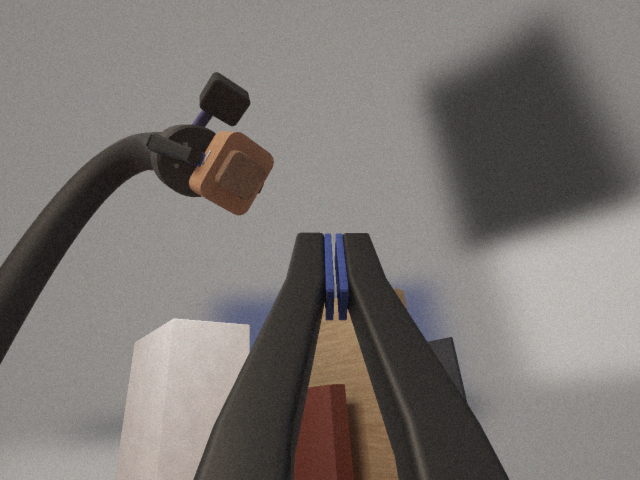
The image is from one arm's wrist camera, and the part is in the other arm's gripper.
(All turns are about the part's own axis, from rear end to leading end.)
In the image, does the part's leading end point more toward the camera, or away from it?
toward

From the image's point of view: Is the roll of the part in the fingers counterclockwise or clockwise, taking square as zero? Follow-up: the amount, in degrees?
7.1° clockwise
